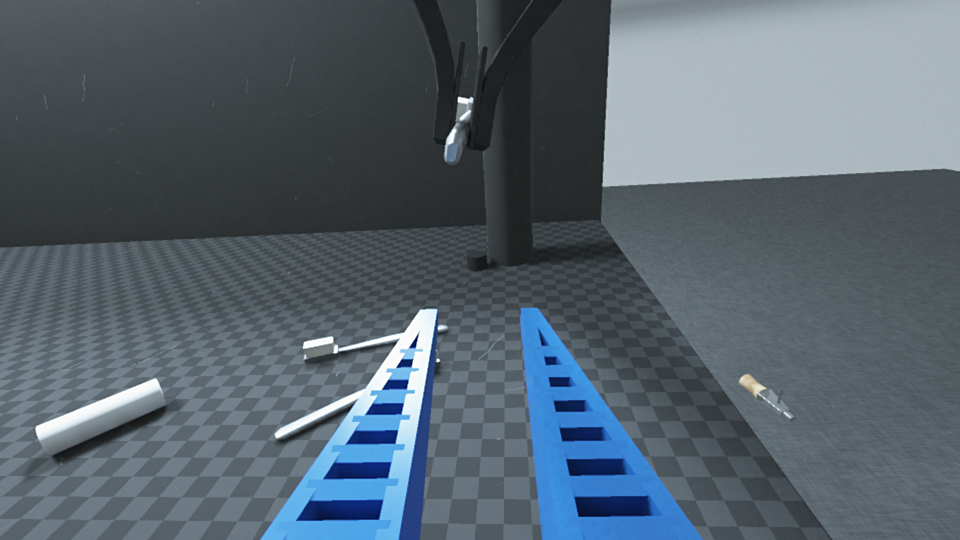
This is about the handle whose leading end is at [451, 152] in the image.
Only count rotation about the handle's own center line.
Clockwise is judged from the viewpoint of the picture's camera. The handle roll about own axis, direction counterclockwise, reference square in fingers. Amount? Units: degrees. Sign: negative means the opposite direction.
0
